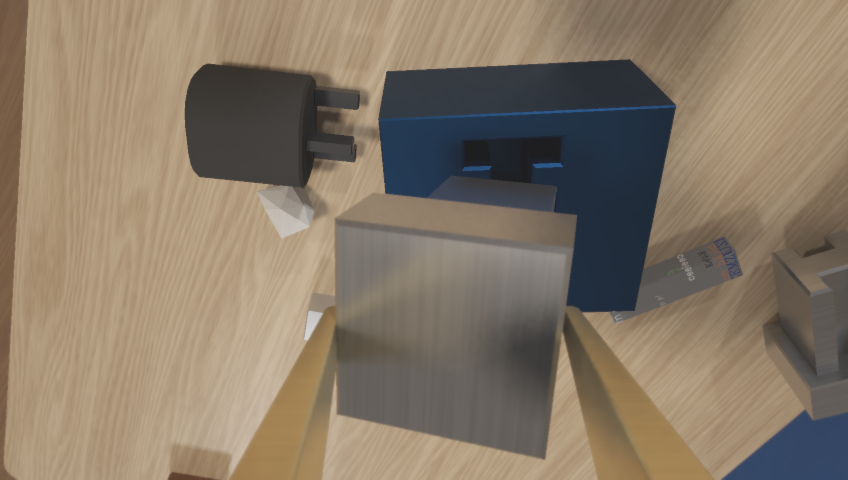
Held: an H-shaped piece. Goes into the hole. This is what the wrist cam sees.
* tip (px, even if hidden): (499, 229)
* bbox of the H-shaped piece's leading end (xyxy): [451, 179, 551, 279]
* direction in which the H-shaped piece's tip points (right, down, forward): [0.28, -0.31, 0.91]
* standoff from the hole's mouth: 23 mm
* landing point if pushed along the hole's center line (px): (491, 192)
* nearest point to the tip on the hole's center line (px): (521, 220)
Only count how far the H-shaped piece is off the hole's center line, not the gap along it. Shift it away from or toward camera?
Toward
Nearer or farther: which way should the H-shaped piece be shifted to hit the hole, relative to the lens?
Nearer
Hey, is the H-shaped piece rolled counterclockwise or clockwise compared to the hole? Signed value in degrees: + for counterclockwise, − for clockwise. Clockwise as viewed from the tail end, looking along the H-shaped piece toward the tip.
-3.0
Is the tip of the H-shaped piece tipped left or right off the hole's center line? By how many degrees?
right, 11.1°
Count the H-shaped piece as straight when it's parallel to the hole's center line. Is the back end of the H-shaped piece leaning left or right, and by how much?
Left, 11.1°
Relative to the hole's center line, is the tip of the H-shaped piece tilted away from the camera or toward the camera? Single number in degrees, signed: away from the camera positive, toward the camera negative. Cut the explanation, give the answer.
+18.6
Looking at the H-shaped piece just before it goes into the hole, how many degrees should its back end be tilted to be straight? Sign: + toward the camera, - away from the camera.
-18.6°
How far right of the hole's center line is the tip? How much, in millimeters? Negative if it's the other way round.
-7
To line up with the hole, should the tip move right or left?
right
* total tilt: 21.5°
